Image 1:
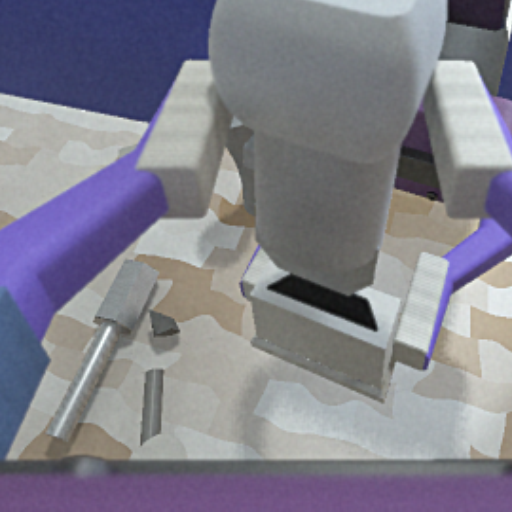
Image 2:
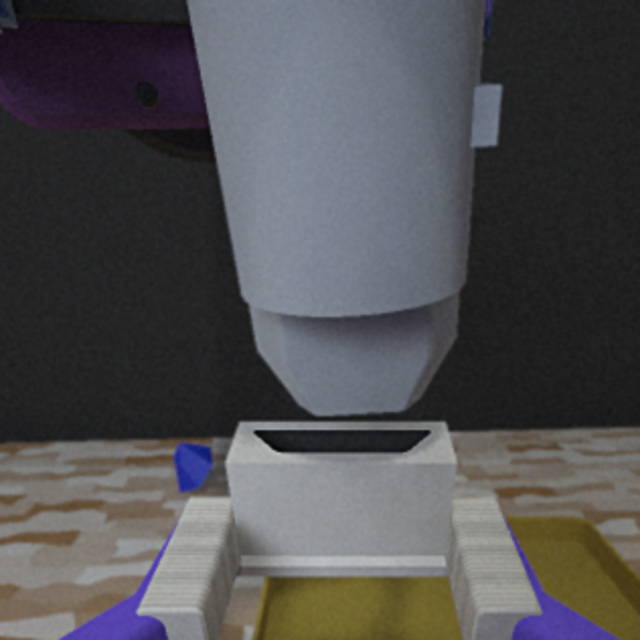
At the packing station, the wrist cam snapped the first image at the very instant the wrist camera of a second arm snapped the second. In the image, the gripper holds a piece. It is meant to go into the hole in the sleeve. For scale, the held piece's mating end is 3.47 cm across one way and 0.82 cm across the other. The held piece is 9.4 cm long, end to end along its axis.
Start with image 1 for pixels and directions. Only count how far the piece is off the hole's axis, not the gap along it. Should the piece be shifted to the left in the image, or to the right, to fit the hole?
It should be shifted to the right.

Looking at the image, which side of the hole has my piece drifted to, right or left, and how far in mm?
Left, 3 mm

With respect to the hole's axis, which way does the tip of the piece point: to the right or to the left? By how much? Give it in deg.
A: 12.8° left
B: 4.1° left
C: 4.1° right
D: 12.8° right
B

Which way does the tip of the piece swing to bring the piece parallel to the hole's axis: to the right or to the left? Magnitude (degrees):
right, 4.1°

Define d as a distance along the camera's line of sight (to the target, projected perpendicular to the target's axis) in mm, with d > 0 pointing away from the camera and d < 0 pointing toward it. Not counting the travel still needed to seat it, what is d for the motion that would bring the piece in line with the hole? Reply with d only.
-2

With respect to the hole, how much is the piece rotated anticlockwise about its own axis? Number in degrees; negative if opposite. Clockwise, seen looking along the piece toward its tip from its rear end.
1.1

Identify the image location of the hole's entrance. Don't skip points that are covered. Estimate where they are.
(325, 297)

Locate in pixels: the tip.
(315, 273)

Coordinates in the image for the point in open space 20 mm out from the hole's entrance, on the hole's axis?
(324, 254)

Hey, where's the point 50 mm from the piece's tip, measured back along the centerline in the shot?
(325, 142)

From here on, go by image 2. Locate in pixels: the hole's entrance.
(342, 441)

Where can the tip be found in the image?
(360, 406)

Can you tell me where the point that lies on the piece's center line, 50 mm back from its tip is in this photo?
(339, 52)

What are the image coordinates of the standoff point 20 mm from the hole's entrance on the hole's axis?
(340, 339)

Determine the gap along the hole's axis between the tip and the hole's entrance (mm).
8 mm

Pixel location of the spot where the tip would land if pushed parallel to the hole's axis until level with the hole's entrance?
(359, 444)

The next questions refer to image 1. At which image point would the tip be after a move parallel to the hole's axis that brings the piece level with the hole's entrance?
(316, 289)

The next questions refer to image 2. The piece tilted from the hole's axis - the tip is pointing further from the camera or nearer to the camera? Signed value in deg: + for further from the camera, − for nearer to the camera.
2.4

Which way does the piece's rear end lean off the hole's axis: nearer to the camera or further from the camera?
nearer

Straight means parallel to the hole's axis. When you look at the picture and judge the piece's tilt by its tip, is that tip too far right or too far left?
The tip is too far right.

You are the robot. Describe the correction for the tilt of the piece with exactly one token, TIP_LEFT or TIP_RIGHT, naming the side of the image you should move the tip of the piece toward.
TIP_LEFT
